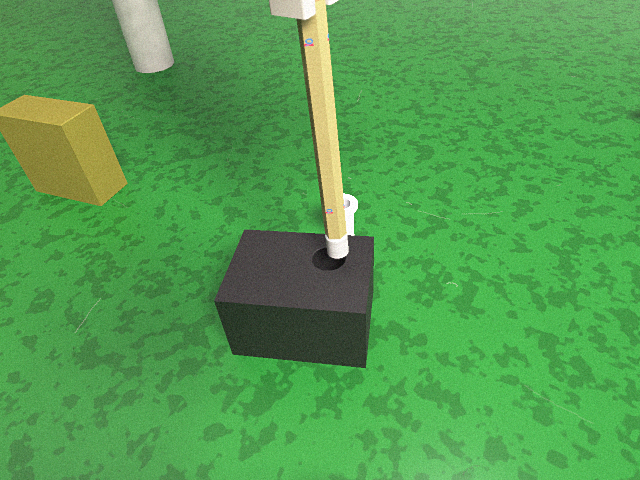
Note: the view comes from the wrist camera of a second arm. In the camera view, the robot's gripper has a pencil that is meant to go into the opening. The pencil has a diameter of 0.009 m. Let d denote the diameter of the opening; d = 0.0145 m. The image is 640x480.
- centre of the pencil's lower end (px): [338, 252]
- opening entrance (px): [328, 258]
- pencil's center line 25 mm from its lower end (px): [332, 205]
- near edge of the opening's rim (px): [329, 270]
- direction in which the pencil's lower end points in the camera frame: [0.11, 0.76, 0.65]
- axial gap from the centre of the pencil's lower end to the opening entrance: 5.3 mm
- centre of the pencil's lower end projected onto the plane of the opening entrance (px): [338, 261]
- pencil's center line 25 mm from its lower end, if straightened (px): [335, 206]
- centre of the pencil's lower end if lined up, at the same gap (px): [328, 249]
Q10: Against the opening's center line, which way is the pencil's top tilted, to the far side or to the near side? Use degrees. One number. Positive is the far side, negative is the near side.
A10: +2
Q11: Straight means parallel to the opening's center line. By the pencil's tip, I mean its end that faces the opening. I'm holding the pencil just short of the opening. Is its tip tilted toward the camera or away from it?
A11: Toward the camera.
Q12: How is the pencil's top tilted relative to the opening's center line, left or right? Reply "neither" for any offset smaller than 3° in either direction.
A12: neither
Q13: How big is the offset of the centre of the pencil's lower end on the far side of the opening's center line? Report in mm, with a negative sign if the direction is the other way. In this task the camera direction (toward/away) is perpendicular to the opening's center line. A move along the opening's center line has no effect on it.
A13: -2.7
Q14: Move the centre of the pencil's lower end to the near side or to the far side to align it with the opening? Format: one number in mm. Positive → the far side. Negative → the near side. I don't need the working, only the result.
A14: +2.7
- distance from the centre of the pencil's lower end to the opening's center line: 5.0 mm
